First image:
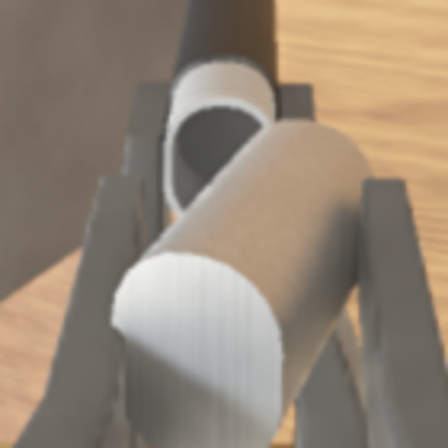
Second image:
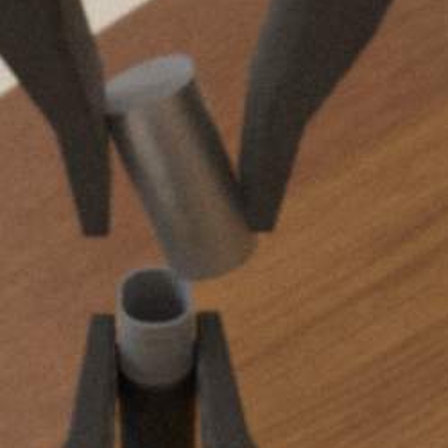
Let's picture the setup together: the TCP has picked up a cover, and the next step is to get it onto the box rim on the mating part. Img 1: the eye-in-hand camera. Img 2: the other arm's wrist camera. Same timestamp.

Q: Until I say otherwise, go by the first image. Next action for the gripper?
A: Swing the cover's back end 20° right, pivoting on its leading end. Move the cover 10.7 mm left. Then push it straight on.
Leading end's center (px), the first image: (307, 203)
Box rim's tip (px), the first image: (220, 165)
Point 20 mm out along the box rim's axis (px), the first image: (214, 243)
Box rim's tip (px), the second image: (155, 294)
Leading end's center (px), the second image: (212, 243)
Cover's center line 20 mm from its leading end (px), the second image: (174, 151)
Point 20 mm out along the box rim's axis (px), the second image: (153, 201)
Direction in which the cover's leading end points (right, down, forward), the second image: [0.36, 0.87, 0.34]
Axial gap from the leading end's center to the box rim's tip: 10.8 mm
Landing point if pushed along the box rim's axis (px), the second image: (211, 292)
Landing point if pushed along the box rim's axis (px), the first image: (304, 164)

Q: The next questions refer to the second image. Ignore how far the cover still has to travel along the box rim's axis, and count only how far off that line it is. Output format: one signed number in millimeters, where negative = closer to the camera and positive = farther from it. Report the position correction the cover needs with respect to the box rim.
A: -0.8
